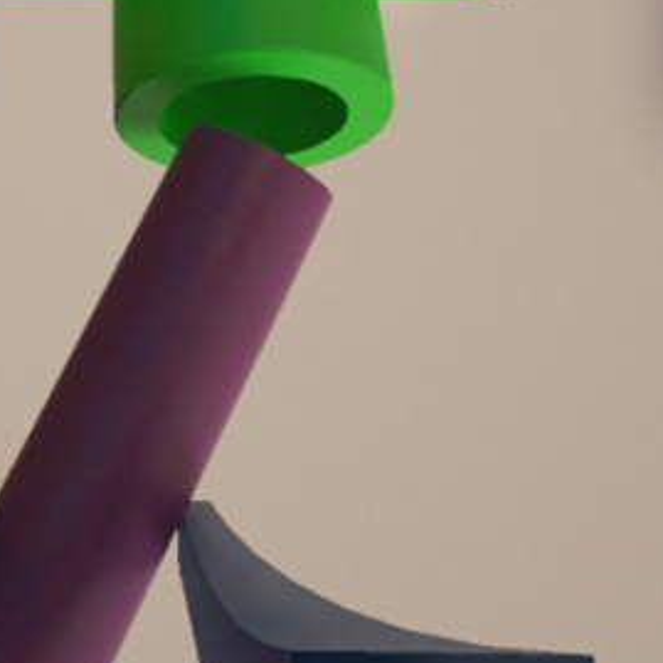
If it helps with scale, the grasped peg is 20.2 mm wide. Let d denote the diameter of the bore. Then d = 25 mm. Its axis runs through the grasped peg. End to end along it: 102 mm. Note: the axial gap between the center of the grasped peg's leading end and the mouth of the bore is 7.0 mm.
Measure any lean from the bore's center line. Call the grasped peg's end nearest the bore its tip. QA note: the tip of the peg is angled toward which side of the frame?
Right

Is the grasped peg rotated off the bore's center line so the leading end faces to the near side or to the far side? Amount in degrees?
Near side, 8°

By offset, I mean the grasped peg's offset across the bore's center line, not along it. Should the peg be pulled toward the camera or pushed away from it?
pushed

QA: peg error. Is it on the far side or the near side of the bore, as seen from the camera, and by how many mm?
Near side, 1 mm
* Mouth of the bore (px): [251, 121]
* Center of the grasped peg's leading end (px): [258, 165]
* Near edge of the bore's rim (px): [247, 76]
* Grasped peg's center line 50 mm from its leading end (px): [71, 541]
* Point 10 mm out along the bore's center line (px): [258, 191]
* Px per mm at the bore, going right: 7.7
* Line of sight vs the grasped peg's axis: 76°
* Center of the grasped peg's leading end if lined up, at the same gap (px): [256, 170]
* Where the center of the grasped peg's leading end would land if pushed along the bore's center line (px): [254, 116]
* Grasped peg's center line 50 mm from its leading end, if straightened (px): [297, 610]
